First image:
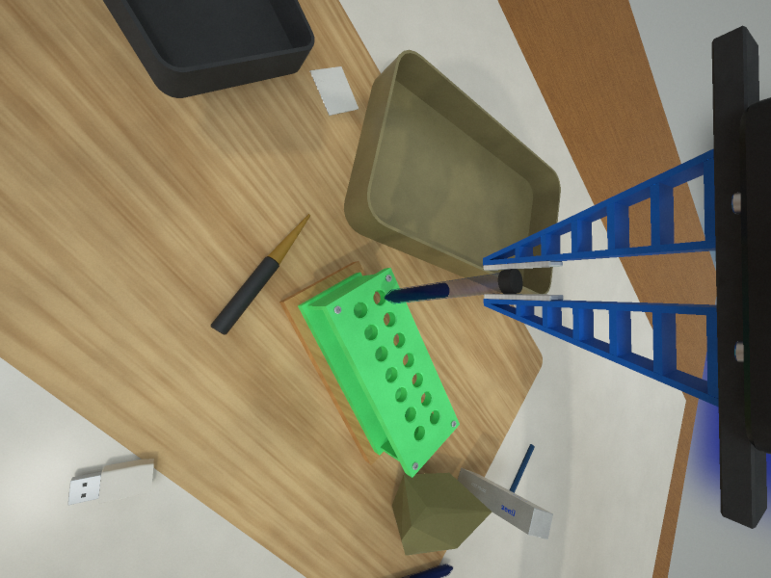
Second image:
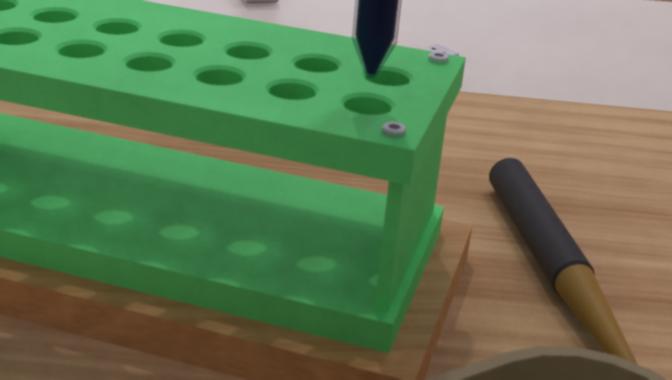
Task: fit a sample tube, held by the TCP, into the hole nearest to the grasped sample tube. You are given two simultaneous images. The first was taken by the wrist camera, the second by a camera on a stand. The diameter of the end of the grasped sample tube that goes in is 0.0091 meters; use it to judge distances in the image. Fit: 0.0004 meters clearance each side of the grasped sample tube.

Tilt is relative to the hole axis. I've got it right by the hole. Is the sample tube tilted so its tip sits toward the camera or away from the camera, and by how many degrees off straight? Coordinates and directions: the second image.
Tip away from the camera, 5°
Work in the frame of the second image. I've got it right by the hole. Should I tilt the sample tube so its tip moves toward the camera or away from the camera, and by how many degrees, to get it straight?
Tip toward the camera, 5°
